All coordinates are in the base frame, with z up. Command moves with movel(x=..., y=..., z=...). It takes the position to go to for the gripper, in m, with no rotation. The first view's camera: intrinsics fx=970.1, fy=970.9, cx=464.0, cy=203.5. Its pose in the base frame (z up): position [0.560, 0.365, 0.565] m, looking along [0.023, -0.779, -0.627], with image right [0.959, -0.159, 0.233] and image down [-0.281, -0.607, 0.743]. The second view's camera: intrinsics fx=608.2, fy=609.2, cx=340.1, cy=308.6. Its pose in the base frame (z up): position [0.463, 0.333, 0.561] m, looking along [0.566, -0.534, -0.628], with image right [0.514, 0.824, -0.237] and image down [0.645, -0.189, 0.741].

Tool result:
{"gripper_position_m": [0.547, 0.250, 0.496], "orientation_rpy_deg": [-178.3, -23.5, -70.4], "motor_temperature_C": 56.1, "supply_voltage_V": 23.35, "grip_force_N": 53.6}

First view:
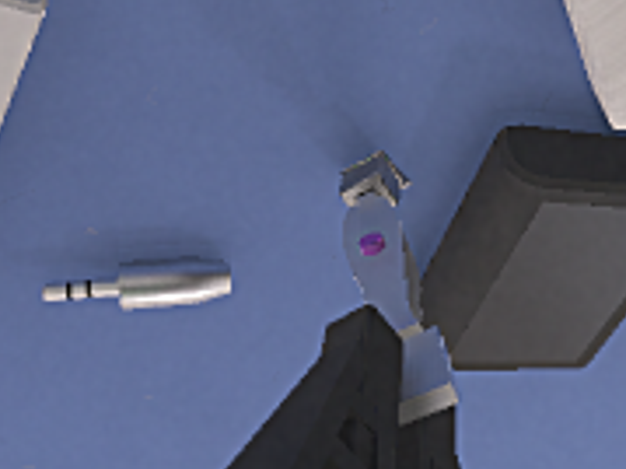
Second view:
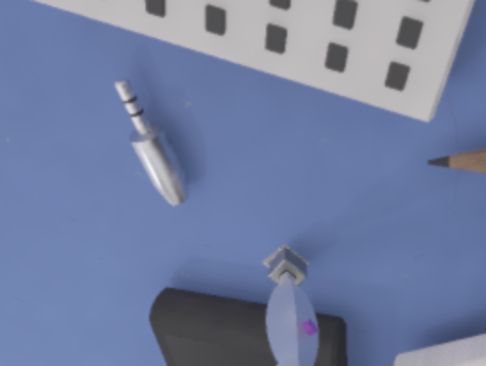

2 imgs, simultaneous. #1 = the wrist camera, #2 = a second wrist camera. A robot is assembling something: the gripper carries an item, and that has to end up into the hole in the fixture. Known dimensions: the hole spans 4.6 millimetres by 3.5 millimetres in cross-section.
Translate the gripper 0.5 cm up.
movel(x=0.547, y=0.250, z=0.501)
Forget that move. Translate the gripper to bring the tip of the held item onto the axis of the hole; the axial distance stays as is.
movel(x=0.547, y=0.250, z=0.496)
